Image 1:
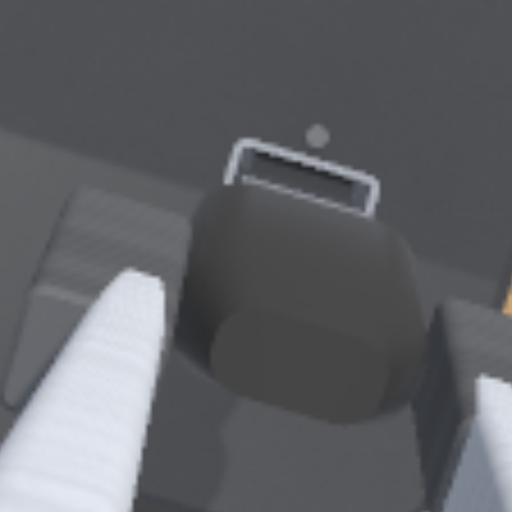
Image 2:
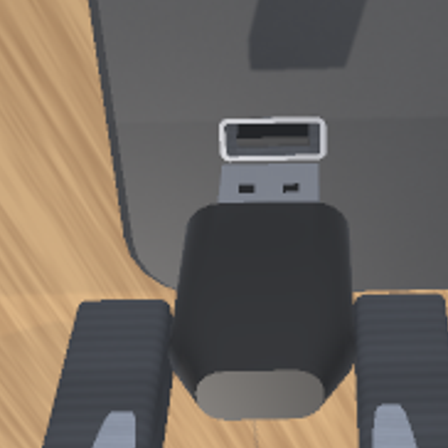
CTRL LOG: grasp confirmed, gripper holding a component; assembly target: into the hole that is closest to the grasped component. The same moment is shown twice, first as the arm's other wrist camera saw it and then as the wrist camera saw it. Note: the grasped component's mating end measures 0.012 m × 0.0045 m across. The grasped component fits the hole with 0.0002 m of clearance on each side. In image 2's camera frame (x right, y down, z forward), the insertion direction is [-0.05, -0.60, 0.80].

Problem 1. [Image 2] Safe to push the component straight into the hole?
Yes. It's lined up and straight, so guide it straight in.

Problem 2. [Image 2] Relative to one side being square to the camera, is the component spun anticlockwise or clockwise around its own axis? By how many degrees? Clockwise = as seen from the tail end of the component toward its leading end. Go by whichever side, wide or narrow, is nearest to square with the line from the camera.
5° anticlockwise
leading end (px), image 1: (299, 217)
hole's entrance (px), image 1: (300, 190)
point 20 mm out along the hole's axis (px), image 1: (297, 251)
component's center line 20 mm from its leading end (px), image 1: (299, 286)
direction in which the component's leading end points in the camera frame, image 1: [0.00, -0.18, 0.98]
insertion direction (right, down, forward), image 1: [0.01, -0.17, 0.98]
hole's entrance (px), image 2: (272, 139)
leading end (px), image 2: (271, 178)
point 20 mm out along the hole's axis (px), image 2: (270, 228)
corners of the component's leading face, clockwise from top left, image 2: (221, 163), (318, 162), (319, 192), (224, 194)
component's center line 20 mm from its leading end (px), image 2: (266, 277)
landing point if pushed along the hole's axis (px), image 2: (272, 139)
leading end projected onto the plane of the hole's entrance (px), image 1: (300, 190)
